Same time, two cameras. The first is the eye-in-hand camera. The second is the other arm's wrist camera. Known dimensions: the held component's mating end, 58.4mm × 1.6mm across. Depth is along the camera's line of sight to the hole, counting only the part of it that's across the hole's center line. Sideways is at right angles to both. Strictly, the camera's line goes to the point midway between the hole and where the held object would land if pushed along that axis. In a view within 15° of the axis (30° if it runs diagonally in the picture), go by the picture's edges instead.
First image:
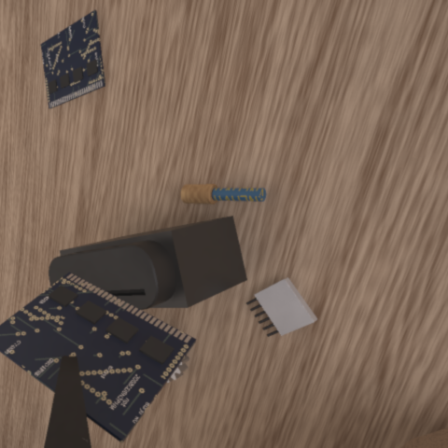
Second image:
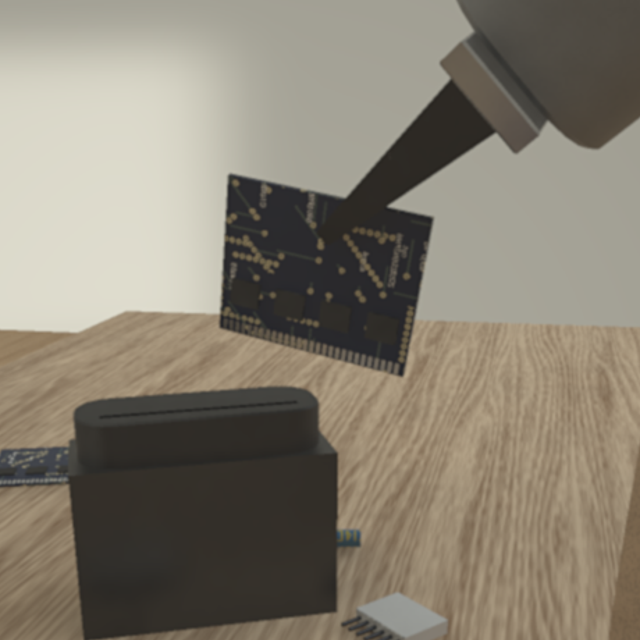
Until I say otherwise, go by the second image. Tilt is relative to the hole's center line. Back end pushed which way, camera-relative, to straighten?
Away from the camera.
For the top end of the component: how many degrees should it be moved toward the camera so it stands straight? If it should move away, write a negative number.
-16°
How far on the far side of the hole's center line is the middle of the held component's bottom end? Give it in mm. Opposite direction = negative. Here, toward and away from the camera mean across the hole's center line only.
4.9
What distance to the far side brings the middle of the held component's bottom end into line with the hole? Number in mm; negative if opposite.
-4.9
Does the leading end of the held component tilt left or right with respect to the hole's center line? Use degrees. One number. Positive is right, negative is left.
-5
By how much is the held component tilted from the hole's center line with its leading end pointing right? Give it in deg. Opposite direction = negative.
-5
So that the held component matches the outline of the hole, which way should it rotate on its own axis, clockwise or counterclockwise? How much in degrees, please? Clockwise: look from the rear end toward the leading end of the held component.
Counterclockwise, 33°
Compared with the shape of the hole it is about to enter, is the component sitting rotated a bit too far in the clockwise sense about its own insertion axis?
Yes
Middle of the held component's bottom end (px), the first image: [126, 303]
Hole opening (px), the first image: [97, 293]
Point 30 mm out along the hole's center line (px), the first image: [48, 310]
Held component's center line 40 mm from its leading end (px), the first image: [61, 368]
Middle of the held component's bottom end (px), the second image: [309, 351]
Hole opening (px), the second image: [200, 409]
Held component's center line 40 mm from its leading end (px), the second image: [324, 223]
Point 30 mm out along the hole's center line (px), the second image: [195, 309]
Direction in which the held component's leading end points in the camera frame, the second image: [-0.07, 0.82, 0.57]
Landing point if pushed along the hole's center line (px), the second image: [309, 402]
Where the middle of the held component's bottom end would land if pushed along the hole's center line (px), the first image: [151, 293]
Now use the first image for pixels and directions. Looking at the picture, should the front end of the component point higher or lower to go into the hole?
lower
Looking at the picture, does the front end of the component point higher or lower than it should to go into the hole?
higher
